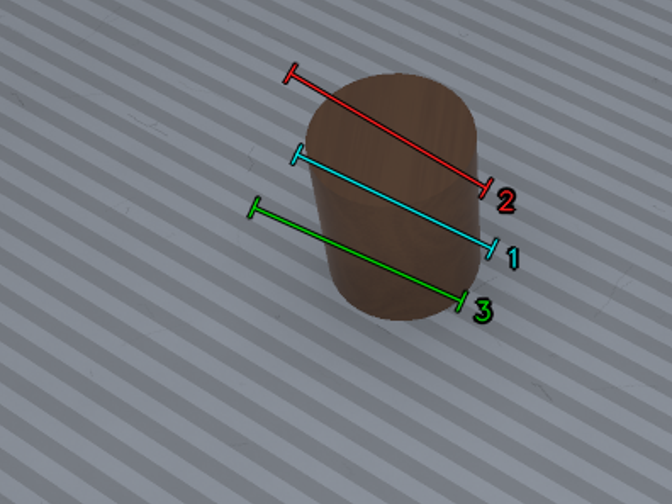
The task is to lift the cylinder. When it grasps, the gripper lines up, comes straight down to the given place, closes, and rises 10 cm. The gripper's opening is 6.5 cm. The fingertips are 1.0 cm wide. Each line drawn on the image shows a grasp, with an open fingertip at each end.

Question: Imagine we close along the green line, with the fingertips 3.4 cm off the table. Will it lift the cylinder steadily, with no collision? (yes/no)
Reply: no
